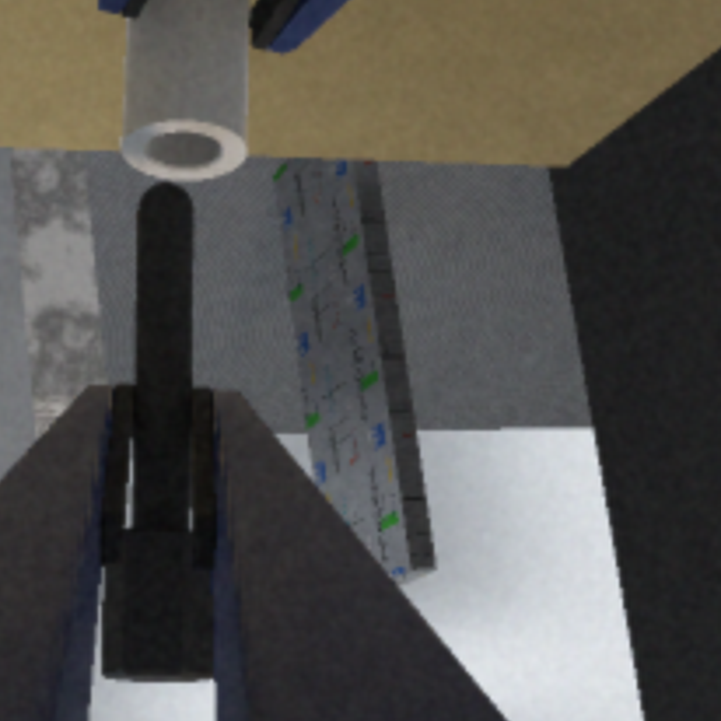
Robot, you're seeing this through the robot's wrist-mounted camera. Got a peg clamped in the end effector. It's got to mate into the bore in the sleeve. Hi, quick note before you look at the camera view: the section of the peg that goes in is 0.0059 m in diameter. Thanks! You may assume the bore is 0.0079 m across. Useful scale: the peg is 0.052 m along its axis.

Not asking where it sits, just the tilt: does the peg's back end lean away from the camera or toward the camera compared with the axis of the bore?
Away
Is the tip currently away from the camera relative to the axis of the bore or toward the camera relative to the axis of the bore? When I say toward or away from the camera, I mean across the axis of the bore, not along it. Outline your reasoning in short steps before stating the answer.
Tip at (166, 184), bore at (184, 151)
Gap along the axis ≈ 2.7 mm
Pushed straight in, it lands at (166, 161)
Its miss has a component of 10.1 px away from the camera
Scale that way ≈ 4.5 px/mm
Offset = 10.1 / 4.5 = 2.2 mm
Final answer: Away
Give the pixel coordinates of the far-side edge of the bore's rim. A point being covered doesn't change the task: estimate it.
(183, 169)
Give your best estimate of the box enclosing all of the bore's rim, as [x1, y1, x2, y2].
[146, 133, 221, 169]
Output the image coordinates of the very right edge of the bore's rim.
(221, 152)
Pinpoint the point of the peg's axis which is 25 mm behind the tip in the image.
(162, 416)
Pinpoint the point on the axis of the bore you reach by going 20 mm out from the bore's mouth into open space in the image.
(178, 329)
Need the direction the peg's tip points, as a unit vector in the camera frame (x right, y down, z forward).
[0.02, -0.98, 0.21]
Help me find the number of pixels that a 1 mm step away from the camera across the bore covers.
4.6
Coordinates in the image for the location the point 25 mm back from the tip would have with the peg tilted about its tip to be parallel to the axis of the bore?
(158, 408)
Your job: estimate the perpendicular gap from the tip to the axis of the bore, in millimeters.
2.8
